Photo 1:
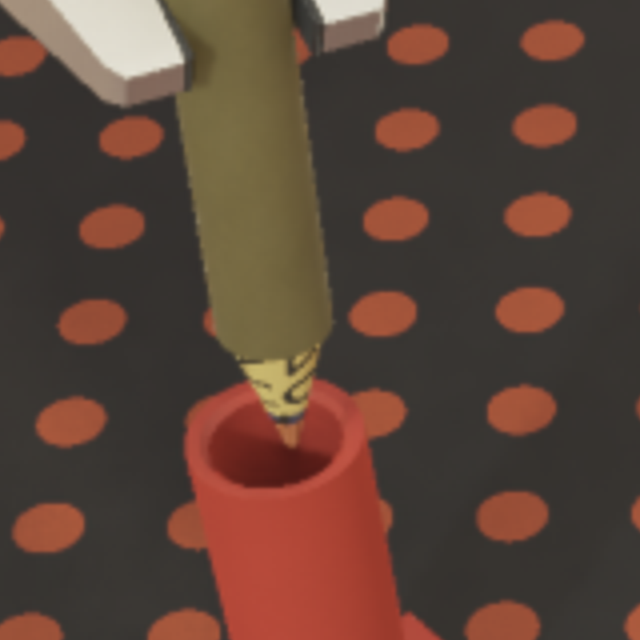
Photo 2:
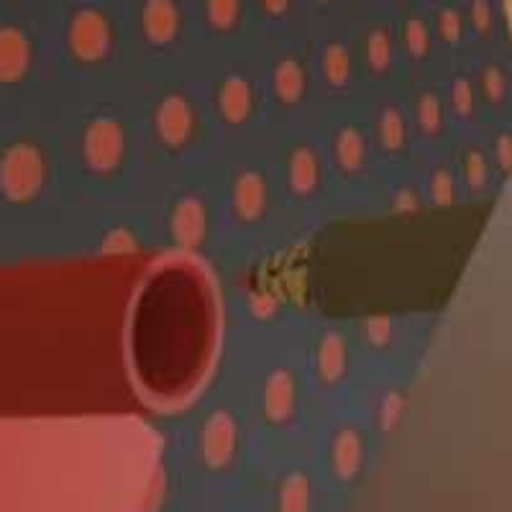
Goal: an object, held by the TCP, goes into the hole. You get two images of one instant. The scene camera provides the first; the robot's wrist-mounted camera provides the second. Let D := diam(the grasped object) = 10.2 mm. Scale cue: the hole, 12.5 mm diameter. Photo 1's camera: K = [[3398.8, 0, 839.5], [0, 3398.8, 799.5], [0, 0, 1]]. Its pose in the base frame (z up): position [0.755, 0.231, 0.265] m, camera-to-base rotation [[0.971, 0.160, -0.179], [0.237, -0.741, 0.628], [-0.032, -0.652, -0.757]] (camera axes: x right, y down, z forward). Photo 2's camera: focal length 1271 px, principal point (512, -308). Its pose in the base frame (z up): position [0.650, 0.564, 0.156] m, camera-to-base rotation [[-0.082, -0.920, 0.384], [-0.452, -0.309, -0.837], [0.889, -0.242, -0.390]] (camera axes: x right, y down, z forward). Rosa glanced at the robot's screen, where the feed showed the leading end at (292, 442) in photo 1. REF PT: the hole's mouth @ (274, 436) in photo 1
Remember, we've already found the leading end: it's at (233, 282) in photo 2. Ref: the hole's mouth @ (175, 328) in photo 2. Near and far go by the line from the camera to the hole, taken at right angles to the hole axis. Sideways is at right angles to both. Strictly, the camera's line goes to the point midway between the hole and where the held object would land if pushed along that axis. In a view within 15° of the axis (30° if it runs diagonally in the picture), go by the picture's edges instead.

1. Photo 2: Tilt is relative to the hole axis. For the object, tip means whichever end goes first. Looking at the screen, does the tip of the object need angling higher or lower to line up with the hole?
Higher
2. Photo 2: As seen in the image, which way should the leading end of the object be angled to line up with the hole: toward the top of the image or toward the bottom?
top
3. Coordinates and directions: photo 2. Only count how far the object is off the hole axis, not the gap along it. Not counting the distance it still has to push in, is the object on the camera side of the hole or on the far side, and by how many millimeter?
On the far side, 4.5 mm.
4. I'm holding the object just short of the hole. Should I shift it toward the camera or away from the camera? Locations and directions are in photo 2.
I should shift it toward the camera.
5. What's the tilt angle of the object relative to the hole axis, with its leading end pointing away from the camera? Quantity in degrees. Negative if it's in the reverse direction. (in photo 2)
1
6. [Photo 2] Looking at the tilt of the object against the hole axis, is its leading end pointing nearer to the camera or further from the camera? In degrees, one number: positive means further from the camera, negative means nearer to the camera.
1
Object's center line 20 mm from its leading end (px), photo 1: (266, 270)
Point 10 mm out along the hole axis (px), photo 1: (257, 354)
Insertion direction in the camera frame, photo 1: [0.03, 0.65, 0.76]
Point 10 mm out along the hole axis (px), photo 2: (248, 324)
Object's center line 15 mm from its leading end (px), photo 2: (341, 269)
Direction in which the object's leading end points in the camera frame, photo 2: [-0.87, 0.28, 0.40]
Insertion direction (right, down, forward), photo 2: [-0.89, 0.24, 0.39]
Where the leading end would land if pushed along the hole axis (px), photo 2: (203, 284)
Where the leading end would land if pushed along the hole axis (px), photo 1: (299, 477)
